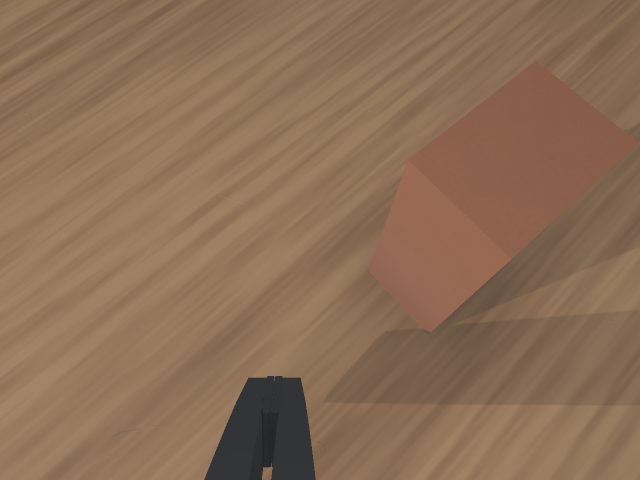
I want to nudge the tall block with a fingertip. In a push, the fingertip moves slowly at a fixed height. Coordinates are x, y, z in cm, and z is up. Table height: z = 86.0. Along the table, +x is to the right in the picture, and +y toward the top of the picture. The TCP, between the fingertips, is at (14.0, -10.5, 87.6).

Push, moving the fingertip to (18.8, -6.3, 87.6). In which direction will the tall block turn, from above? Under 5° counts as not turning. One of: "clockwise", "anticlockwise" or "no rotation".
no rotation

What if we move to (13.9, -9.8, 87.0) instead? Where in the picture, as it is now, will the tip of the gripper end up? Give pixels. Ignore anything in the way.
(275, 382)

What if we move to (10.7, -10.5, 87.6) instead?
(168, 401)
